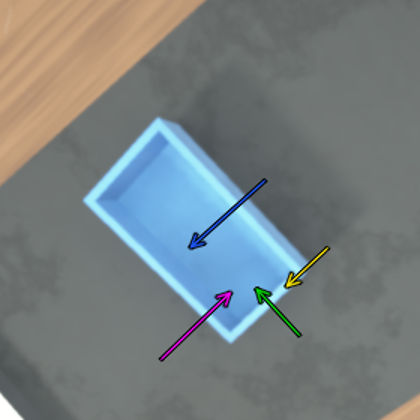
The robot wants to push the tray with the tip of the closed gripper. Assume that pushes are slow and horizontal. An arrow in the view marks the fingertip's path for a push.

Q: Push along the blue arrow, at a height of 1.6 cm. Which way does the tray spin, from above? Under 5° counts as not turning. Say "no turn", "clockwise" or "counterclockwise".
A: no turn
